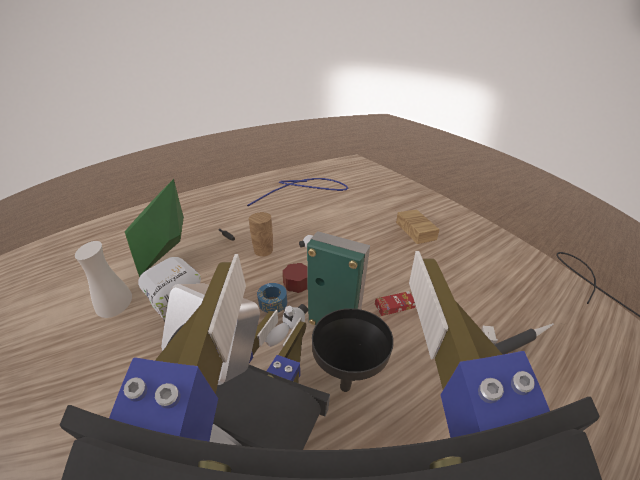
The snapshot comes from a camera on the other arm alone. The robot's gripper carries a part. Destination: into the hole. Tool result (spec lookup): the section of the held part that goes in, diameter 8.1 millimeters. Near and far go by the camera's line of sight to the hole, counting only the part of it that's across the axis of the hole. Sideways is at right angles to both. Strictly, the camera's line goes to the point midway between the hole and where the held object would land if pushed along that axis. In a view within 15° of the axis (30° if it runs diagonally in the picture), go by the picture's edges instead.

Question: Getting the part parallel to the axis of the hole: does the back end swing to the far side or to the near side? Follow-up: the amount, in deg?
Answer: 16° to the near side

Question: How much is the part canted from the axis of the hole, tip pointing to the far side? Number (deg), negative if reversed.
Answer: -16

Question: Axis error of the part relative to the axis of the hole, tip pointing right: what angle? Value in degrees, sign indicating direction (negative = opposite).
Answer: +8

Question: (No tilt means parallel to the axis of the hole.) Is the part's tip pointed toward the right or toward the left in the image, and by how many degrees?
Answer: Toward the right, 8°

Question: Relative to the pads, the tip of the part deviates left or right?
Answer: right

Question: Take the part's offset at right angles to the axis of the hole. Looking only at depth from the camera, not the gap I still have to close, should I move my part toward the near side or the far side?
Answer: Toward the near side.

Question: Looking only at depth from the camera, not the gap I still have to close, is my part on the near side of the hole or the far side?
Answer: It's on the far side.
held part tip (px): (304, 307)
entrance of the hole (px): (320, 281)
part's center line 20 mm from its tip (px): (288, 324)
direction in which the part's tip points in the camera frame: [0.63, -0.57, 0.53]
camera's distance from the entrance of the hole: 25.1 cm
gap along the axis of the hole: 22 mm
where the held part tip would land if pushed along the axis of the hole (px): (316, 290)
